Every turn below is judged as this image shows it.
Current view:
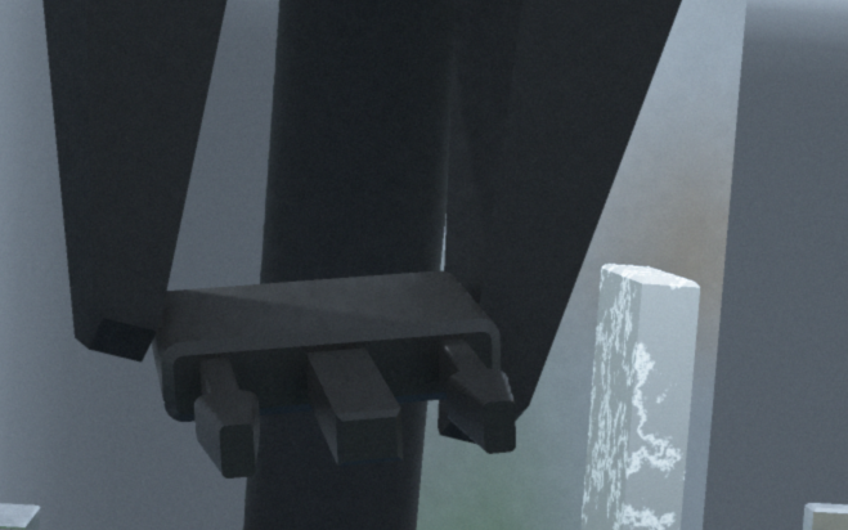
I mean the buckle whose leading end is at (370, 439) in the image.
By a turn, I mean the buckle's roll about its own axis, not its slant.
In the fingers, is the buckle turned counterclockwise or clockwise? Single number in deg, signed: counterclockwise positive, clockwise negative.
19.3
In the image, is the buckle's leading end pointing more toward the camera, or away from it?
toward
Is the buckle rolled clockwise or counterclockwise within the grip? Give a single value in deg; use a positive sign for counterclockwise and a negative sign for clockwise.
19.3
